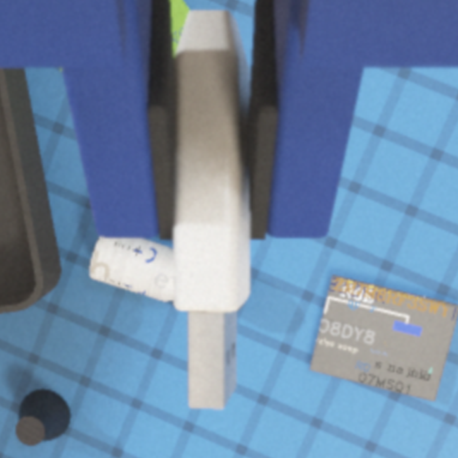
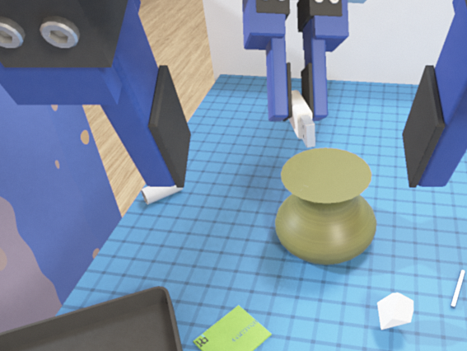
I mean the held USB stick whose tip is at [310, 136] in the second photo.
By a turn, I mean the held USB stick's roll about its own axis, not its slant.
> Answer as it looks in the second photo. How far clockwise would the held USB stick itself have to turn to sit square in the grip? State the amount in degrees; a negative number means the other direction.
8
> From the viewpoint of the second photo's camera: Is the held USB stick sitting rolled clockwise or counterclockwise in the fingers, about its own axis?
counterclockwise
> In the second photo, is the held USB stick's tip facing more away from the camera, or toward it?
toward
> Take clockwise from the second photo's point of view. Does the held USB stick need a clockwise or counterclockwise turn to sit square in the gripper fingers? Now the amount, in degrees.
clockwise, 8 deg
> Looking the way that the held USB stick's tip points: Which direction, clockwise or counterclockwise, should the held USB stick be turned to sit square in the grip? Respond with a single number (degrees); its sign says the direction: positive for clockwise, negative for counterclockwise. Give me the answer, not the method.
-8
